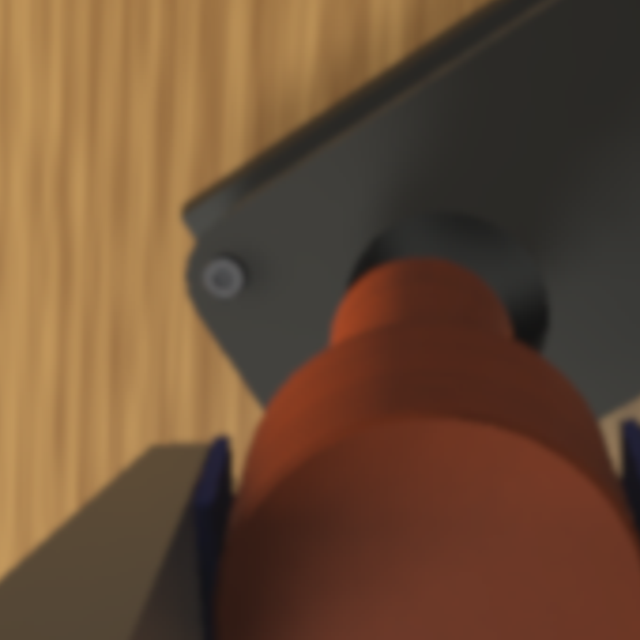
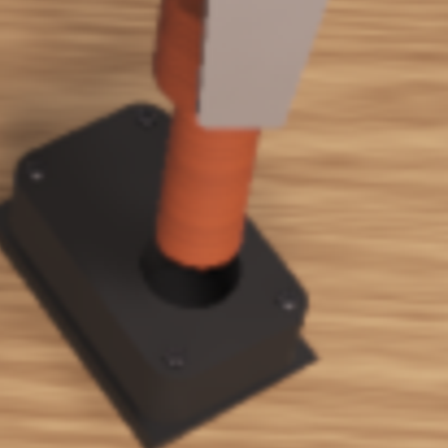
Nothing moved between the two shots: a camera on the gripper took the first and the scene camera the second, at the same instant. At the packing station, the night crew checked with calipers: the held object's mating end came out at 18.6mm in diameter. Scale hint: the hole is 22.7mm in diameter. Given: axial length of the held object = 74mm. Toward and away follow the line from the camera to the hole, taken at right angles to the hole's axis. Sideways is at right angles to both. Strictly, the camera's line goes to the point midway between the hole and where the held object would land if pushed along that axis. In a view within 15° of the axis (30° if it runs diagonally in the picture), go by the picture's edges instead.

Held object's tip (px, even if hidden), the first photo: (421,343)
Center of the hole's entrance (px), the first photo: (445,313)
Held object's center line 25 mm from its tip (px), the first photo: (424,413)
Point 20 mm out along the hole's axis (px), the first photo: (419,363)
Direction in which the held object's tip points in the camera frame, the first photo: [0.01, -0.28, 0.96]
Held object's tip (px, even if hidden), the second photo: (197,237)
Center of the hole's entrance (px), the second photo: (190,266)
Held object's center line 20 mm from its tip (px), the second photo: (208,173)
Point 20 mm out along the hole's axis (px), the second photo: (201,215)
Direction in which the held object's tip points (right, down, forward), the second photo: [-0.04, 0.63, 0.77]
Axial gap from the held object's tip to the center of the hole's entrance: 12.6 mm
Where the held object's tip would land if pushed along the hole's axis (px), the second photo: (190,269)
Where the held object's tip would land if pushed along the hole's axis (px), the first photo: (437,313)
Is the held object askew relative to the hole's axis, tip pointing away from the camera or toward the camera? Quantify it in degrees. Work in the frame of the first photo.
4.7 degrees away
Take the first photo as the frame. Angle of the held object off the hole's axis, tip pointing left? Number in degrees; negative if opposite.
+7.6
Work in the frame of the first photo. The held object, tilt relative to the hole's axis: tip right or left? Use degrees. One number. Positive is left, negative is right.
+7.6
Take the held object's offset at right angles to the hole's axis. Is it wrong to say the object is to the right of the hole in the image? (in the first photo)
Yes
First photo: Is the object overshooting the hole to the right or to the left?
left
